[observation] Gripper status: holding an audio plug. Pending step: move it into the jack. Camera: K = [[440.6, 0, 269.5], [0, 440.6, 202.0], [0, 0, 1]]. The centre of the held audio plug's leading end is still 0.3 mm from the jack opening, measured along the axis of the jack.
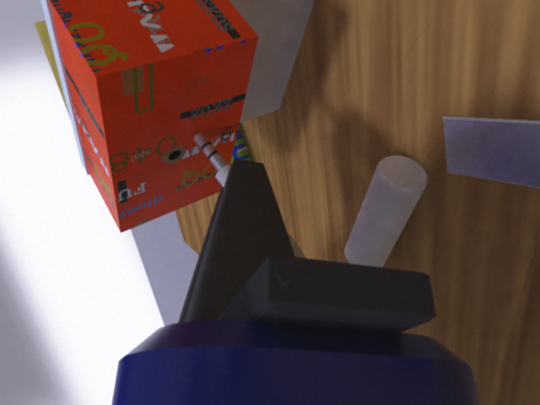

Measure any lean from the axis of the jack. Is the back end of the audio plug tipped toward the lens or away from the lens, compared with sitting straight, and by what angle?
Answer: Away from the lens, 9°
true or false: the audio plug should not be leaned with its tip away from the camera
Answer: false
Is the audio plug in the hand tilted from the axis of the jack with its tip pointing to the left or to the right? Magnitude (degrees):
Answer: Left, 4°
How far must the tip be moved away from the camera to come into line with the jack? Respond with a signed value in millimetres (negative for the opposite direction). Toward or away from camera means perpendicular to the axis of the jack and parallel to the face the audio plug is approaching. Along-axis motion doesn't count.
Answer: +3.2
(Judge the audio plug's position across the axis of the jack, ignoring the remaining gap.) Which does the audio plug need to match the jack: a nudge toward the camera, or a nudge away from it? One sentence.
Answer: It needs a nudge away from the camera.
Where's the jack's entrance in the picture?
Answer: [174, 155]
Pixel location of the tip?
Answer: [197, 135]
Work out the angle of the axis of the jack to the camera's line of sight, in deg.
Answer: 58°
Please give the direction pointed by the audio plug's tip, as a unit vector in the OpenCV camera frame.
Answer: [-0.61, -0.77, 0.20]
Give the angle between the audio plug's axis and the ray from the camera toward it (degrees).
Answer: 66°
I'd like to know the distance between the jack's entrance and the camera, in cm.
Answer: 13.7 cm
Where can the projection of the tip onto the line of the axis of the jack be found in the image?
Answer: [175, 155]
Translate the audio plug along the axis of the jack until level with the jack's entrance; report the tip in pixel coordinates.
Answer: [197, 134]
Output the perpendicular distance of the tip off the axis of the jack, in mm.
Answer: 9.5 mm
